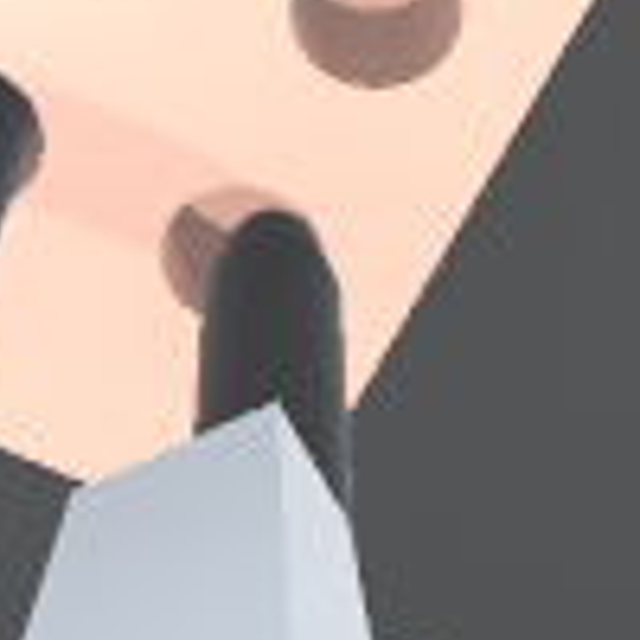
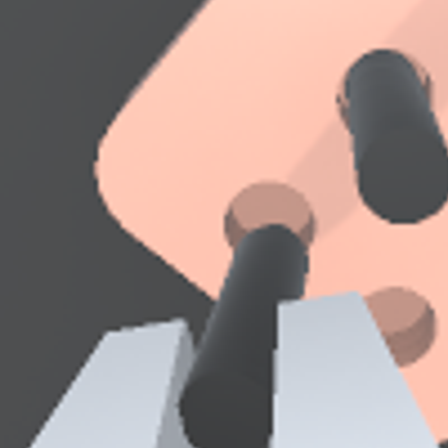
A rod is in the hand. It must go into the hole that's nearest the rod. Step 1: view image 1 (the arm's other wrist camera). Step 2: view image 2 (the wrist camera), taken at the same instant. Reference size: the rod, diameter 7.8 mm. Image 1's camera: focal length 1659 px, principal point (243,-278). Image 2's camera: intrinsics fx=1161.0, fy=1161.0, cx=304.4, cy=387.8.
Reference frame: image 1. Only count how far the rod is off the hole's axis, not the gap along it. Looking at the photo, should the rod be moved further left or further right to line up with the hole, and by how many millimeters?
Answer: Further left, 1.8 mm

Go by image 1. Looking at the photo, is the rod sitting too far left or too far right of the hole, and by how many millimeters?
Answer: Too far right, 1.8 mm

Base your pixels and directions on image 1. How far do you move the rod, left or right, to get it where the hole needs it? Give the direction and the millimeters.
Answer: 1.8 mm left

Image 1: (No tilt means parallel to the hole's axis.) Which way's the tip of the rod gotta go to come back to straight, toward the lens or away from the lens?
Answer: Away

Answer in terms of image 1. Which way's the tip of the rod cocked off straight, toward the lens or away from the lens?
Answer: Toward

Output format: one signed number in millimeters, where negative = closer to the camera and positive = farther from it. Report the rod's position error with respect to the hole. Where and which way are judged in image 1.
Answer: -1.4

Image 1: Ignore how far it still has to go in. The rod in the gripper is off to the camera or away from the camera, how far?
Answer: To the camera, 1.4 mm.
